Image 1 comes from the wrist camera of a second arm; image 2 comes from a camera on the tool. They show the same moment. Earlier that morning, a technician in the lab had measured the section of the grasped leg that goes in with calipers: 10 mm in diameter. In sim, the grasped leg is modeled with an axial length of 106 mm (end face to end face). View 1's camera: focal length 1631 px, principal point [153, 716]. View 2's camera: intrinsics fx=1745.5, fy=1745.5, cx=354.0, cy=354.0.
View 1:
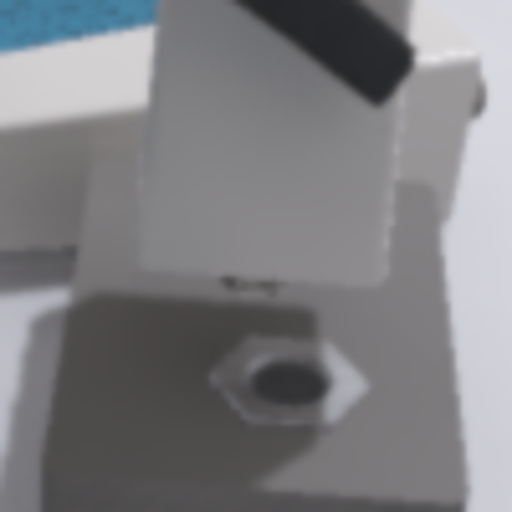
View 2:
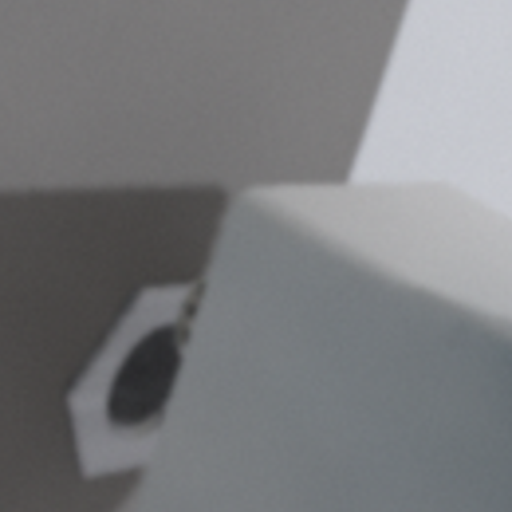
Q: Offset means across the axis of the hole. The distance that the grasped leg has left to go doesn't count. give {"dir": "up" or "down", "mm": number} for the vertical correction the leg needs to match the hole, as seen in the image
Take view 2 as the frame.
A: {"dir": "down", "mm": 8}
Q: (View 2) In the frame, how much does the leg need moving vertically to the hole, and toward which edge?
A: 8 mm, toward the bottom edge
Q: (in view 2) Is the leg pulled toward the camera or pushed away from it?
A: pulled
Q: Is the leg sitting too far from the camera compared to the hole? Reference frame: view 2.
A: No
